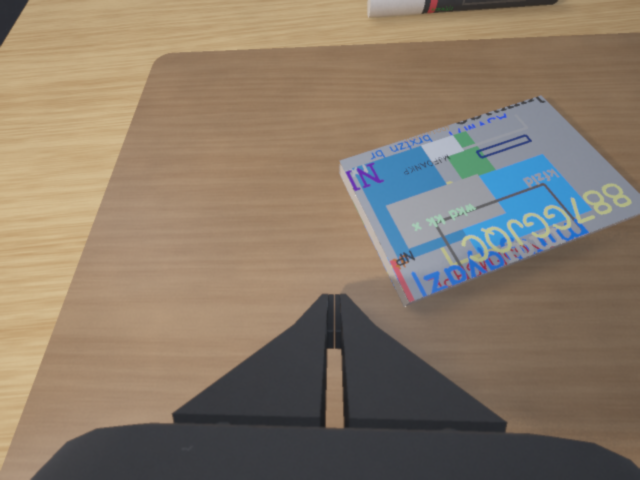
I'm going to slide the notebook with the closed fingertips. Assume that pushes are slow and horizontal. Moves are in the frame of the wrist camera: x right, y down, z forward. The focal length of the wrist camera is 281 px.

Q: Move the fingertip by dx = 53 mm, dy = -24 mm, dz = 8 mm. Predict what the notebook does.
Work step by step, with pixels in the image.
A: The push goes from (334, 301) to (444, 248).
In the image, it goes mostly right.
The center of mass is at (480, 188).
The push's line passes below the center of mass.
Pushing right, below the center of mass, turns it counterclockwise.
Answer: It slides, and turns counterclockwise by about 10° (seen from above).
